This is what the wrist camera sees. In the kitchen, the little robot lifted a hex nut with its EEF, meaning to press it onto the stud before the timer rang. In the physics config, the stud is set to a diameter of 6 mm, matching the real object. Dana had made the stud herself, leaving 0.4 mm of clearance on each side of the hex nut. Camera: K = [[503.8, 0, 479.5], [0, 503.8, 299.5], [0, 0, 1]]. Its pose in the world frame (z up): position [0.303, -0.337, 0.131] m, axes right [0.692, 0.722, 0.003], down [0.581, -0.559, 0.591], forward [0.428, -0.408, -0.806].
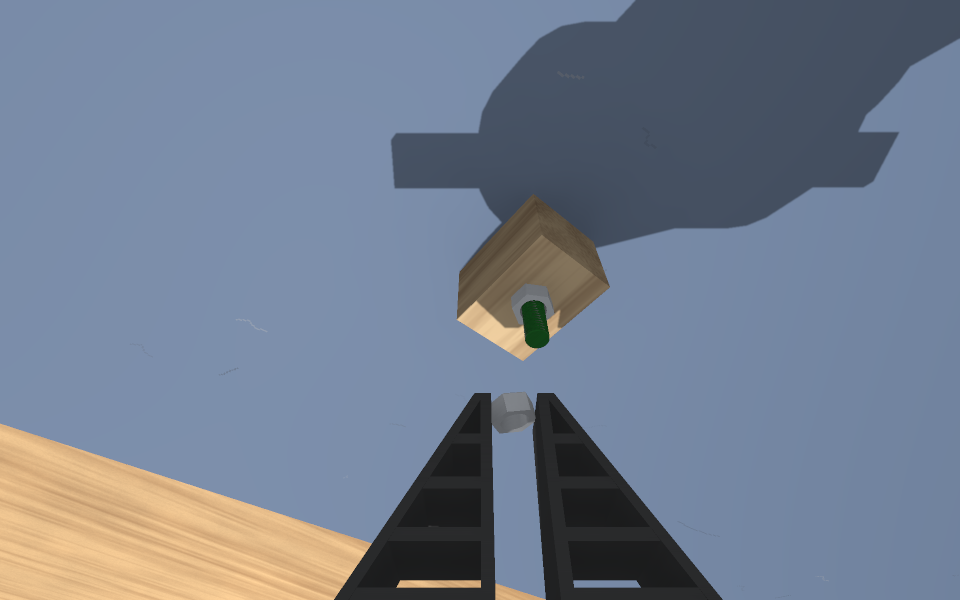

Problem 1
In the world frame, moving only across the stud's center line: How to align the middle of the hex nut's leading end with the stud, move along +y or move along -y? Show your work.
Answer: Move right ≈ 8.1 mm, along [0.60, 0.80, 0.00]
Move farther from the camera ≈ -12.0 mm, along [0.80, -0.60, 0.00]
y: 8.1 × 0.8 + -12.0 × -0.6 = 13.7 mm
So: +y
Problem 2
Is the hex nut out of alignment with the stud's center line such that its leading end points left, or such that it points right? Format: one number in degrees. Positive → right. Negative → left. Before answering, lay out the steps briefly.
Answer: Leading end at [509, 403]
10 mm back along its center line: [519, 441]
If it were straight, that would be at [512, 437]
The difference has a component of 7.1 px right
At about 4.47 px/mm, that's 7.1 / 4.47 = 1.6 mm
Its tail end leans asin(1.6 / 10) = 9° that way, so its leading end points left
So: -9
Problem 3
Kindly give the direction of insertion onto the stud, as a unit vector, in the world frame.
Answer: [0.00, 0.00, -1.00]
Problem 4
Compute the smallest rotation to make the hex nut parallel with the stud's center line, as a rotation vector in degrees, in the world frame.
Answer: [0, -15, 0]
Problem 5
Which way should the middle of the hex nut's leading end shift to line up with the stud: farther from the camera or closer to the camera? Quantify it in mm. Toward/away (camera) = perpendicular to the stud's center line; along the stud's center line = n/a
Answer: closer, 12.0 mm
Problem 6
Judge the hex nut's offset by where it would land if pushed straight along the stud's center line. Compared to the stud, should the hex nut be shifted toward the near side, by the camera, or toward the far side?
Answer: Toward the near side, 12.0 mm.
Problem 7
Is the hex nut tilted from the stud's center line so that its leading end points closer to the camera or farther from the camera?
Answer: closer
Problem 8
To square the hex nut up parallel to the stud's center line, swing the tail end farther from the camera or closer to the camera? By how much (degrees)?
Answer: closer, 12°
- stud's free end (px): [537, 339]
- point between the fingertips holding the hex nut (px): [512, 413]
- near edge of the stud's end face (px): [536, 330]
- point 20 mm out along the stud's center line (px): [546, 403]
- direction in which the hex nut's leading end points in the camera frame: [-0.19, -0.72, 0.67]
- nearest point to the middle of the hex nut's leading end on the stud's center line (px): [540, 363]
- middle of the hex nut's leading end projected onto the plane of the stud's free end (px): [508, 378]
